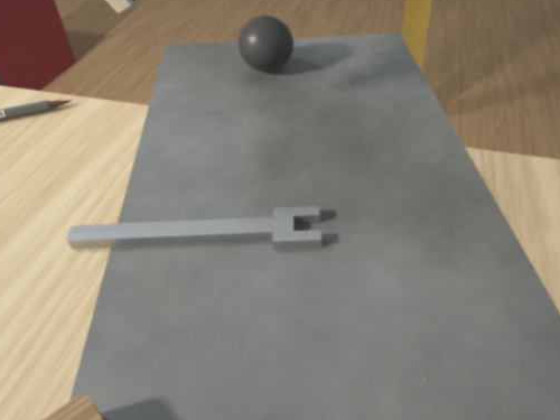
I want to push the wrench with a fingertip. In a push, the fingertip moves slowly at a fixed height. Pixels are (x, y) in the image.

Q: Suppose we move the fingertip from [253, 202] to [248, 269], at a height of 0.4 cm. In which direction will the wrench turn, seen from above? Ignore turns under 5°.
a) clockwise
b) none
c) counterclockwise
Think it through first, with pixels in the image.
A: In the image, it goes mostly down.
The center of mass is at [208, 231].
The push's line passes right of the center of mass.
Pushing down, right of the center of mass, turns it clockwise.
Answer: a
